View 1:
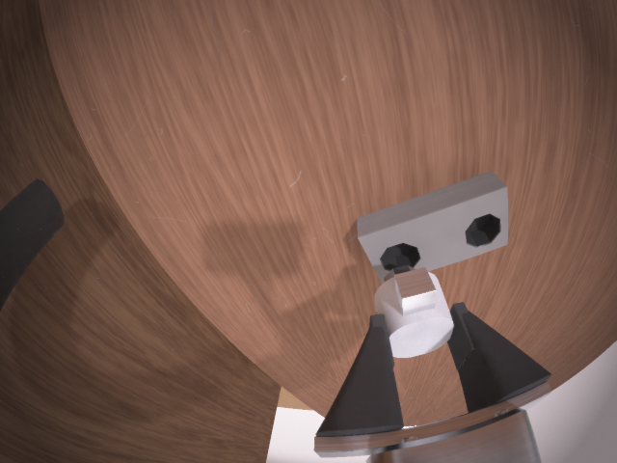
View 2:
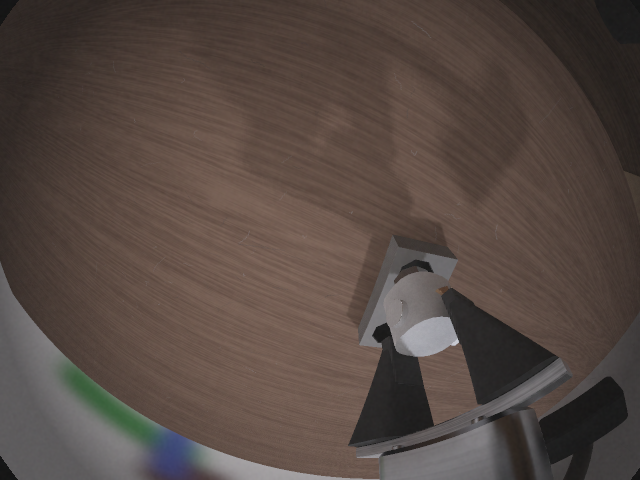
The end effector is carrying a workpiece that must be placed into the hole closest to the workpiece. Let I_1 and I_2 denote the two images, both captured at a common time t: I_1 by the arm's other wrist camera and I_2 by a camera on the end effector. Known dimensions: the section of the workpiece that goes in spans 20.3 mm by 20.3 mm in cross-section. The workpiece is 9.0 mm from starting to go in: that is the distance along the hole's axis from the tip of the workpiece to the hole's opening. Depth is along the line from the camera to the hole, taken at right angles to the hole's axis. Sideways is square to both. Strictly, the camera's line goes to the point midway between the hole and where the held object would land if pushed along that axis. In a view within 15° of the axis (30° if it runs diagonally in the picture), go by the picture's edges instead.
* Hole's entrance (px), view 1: (400, 258)
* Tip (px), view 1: (401, 278)
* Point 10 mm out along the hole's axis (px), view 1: (402, 271)
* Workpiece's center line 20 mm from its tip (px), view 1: (410, 305)
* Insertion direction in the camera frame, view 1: [0.13, -0.64, 0.75]
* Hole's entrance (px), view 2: (415, 276)
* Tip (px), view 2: (411, 279)
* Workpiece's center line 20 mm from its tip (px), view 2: (420, 305)
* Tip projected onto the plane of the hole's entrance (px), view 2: (407, 271)
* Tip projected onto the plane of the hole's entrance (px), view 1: (399, 267)
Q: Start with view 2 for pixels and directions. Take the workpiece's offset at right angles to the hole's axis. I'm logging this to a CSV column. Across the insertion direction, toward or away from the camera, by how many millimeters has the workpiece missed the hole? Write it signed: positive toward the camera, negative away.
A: 6.3
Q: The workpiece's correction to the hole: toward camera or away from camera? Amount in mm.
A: Away from camera, 6.3 mm.
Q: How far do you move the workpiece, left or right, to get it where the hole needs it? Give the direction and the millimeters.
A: 3.2 mm right
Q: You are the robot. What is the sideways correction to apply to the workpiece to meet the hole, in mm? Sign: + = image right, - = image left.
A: +3.2 mm
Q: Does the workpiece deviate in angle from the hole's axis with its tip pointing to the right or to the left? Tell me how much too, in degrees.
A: Right, 3 degrees
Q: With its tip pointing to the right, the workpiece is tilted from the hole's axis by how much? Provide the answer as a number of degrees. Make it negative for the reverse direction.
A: 3
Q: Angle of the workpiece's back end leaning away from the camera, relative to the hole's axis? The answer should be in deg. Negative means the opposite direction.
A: 8
